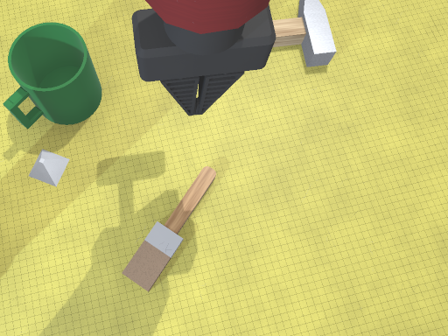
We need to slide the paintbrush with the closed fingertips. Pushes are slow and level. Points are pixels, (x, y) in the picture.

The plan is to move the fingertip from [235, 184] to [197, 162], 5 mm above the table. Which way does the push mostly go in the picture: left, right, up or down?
left

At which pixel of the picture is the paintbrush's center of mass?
[169, 231]

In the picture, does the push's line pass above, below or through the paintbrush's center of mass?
Above it

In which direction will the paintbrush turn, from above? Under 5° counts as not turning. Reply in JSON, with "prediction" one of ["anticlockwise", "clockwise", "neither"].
{"prediction": "anticlockwise"}
